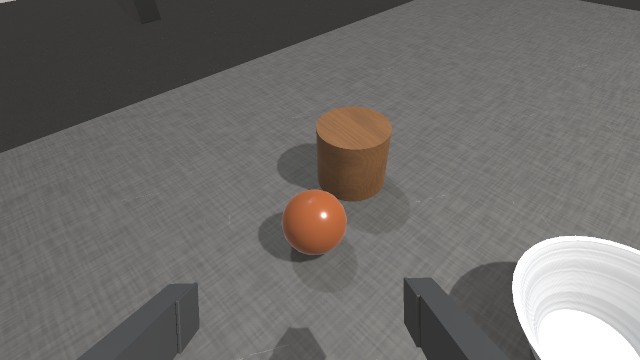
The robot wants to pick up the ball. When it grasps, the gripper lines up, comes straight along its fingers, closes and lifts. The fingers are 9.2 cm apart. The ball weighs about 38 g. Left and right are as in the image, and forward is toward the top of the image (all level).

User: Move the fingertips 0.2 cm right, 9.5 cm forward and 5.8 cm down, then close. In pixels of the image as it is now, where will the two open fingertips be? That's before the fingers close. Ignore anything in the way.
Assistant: [254, 223] and [372, 220]

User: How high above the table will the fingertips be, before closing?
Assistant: 2.2 cm

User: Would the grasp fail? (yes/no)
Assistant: no

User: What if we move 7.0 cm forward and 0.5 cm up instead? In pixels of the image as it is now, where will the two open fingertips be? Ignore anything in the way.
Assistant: [227, 186] and [383, 182]

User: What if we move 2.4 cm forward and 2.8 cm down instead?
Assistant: [223, 287] and [388, 283]

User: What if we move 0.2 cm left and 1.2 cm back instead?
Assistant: [186, 332] and [403, 326]

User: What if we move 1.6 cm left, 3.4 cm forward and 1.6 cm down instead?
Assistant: [194, 261] and [359, 257]

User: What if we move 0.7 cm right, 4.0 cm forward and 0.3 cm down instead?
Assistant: [232, 236] and [401, 232]
